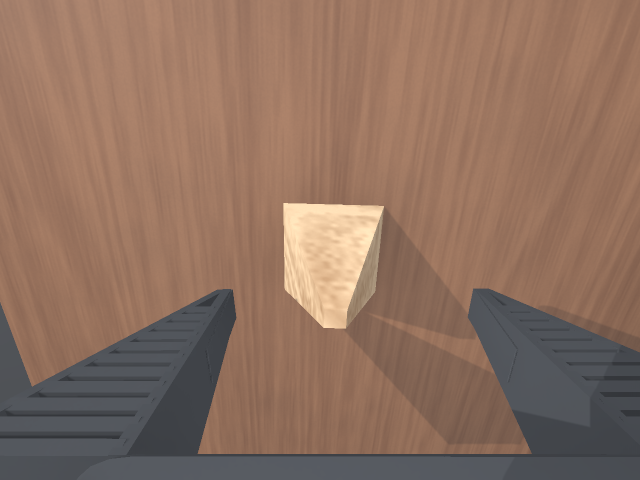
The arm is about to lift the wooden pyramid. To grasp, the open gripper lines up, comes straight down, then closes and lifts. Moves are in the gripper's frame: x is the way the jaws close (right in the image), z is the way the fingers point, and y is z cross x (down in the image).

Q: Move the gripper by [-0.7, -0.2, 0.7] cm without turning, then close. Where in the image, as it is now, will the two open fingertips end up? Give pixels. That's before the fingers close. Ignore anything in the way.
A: [220, 287] and [445, 286]

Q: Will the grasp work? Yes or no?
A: Yes
